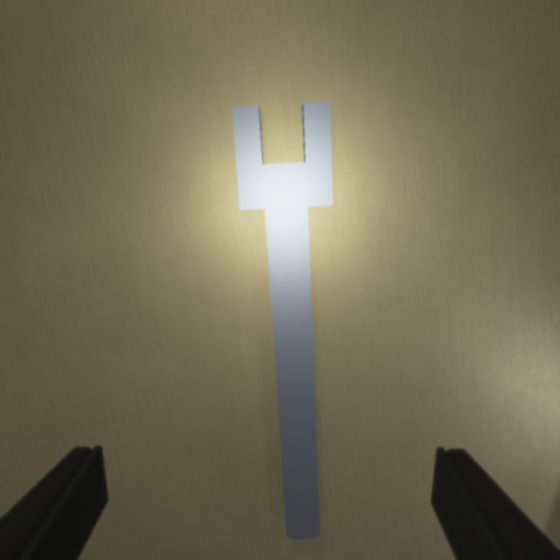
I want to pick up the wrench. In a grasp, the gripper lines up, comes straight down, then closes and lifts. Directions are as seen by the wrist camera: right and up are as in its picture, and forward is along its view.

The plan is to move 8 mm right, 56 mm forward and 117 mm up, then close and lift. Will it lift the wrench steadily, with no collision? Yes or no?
No

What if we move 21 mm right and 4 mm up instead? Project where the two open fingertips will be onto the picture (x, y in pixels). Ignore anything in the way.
[200, 454] and [527, 456]

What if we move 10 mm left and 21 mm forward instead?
[102, 438] and [369, 439]

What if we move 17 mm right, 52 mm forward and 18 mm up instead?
[217, 352] and [429, 353]

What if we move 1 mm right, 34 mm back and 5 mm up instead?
[18, 547] and [527, 550]
